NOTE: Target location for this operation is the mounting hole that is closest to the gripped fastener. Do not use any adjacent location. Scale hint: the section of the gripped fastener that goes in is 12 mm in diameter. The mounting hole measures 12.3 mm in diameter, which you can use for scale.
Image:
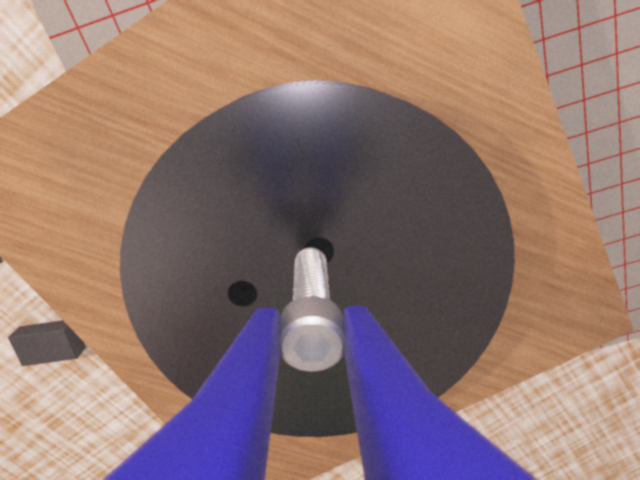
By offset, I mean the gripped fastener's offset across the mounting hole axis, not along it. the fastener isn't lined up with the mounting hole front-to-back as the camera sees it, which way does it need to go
back, away from the camera

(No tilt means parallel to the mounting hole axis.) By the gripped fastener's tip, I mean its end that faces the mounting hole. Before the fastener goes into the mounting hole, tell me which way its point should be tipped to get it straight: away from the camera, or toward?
Away

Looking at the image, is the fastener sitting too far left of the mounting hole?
Yes
